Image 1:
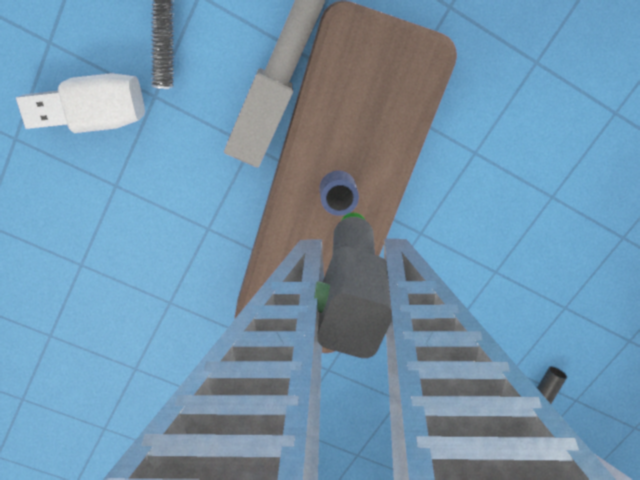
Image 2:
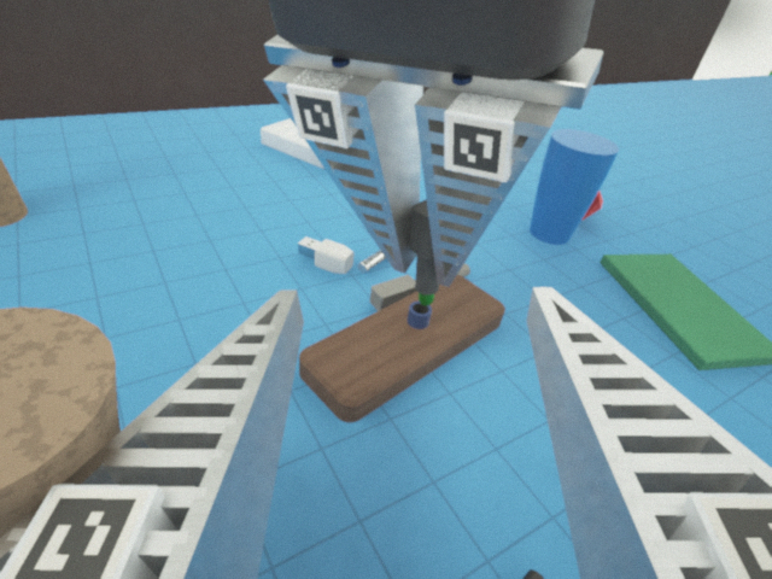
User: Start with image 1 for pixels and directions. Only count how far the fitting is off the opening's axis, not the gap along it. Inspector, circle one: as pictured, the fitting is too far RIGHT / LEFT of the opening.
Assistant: Right

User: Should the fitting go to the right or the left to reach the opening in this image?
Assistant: The left

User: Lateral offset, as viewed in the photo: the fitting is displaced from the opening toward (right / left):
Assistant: Right

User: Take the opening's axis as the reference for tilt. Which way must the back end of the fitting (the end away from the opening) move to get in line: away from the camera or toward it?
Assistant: Toward it

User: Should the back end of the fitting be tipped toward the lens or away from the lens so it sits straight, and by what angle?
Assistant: Toward the lens, 2°

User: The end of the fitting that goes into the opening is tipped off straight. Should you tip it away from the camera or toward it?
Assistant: away

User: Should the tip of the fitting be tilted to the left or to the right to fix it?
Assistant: The tip should be tilted to the left.

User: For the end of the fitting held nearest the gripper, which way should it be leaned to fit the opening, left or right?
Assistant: right

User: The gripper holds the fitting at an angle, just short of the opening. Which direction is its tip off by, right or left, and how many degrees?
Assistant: Right, 6 degrees

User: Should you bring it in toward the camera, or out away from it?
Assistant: In toward the camera
